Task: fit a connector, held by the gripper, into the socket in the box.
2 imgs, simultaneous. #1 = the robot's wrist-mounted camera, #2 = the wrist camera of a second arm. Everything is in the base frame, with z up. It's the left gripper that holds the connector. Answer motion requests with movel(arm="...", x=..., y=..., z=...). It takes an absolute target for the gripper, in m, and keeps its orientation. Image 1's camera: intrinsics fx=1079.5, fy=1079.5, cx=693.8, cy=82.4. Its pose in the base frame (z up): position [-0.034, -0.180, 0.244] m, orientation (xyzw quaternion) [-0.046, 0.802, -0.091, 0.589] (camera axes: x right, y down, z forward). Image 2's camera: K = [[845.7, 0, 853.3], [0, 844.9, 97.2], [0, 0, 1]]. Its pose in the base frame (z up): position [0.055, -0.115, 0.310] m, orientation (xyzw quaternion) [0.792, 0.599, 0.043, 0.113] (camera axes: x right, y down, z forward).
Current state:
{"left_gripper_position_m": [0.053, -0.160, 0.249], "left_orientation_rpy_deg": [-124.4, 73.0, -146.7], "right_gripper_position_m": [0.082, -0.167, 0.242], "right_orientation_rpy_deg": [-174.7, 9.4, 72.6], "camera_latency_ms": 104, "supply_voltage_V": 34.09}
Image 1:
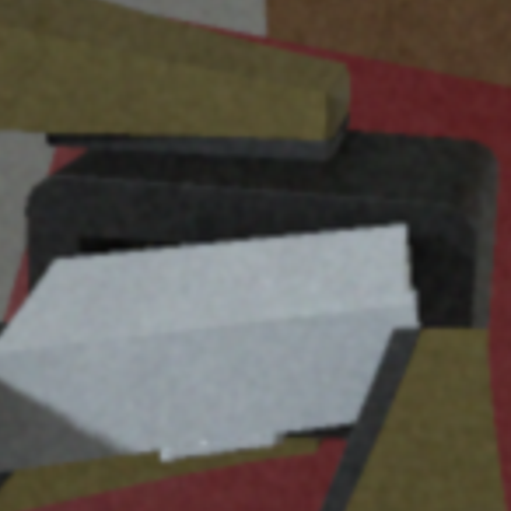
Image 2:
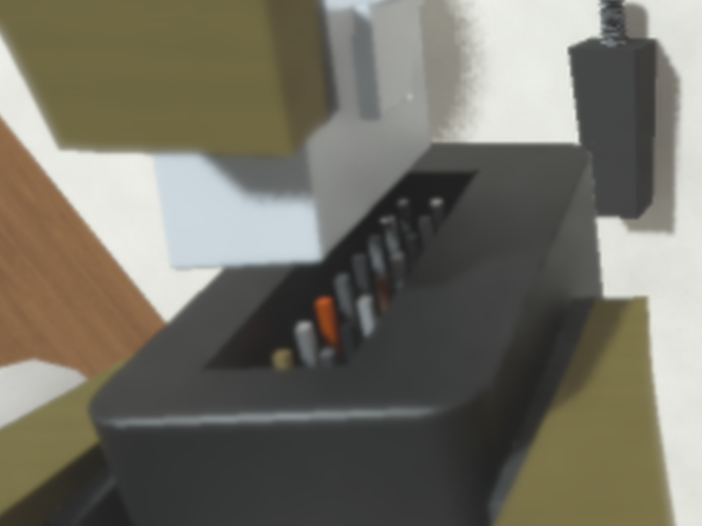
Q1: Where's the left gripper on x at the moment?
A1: 0.053

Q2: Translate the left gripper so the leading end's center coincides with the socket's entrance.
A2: movel(arm="left", x=0.058, y=-0.159, z=0.249)

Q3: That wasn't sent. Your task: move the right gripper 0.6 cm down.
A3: movel(arm="right", x=0.082, y=-0.167, z=0.236)
